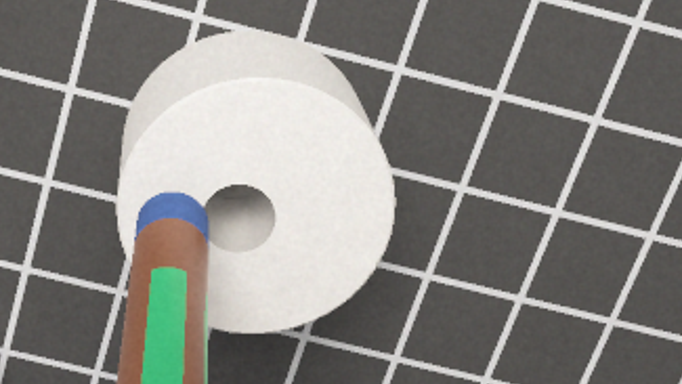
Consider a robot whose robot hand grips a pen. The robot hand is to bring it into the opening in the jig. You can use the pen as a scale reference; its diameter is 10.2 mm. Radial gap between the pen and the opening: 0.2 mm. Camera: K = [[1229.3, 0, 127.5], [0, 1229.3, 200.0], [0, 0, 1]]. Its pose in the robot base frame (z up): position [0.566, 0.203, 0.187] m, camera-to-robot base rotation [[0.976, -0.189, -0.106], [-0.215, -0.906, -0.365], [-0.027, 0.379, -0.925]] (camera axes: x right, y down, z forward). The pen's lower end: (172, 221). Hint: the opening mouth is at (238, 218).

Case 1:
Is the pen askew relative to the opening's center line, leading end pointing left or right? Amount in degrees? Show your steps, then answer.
Leading end at (172, 221)
30 mm back along its center line: (165, 331)
If it were straight, that would be at (174, 320)
The difference has a component of 9.8 px left
At about 8.33 px/mm, that's 9.8 / 8.33 = 1.2 mm
Its back end leans asin(1.2 / 30) = 2° that way, so its leading end points right
Final answer: Right, 2 deg
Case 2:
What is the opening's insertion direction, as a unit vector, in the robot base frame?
[0.00, 0.00, -1.00]
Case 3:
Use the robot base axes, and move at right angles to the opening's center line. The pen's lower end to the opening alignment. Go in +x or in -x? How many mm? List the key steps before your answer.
Move right ≈ 9.3 mm, along [0.99, -0.12, 0.00]
Move away from the camera ≈ 0.6 mm, along [-0.12, -0.99, 0.00]
x: 9.3 × 0.99 + 0.6 × -0.12 = 9.1 mm
Final answer: +x, 9.1 mm
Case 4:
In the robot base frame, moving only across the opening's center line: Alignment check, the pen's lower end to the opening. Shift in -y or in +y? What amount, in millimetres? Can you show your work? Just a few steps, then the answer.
Move right ≈ 9.3 mm, along [0.99, -0.12, 0.00]
Move away from the camera ≈ 0.6 mm, along [-0.12, -0.99, 0.00]
y: 9.3 × -0.12 + 0.6 × -0.99 = -1.7 mm
Final answer: -y, 1.7 mm
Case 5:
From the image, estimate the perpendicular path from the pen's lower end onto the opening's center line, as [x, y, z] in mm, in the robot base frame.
[9.2, -1.7, 0.0]
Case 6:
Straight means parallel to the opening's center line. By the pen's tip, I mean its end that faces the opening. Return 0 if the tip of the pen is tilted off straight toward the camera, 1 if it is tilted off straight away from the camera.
0
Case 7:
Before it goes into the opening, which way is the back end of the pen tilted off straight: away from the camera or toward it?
The back end is tilted 3° away from the camera.
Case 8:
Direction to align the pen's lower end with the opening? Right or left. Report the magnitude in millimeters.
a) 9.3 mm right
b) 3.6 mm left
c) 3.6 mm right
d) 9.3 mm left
a
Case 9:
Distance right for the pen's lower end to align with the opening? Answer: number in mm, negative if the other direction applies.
+9.3
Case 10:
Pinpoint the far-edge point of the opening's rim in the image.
(240, 252)
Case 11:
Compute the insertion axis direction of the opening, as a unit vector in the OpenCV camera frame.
[0.03, -0.38, 0.92]
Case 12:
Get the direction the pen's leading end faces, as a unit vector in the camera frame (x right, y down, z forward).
[0.06, -0.43, 0.90]
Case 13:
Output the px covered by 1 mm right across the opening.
7.1
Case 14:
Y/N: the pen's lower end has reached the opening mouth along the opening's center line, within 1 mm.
Yes
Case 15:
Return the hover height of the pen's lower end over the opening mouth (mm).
0.4 mm
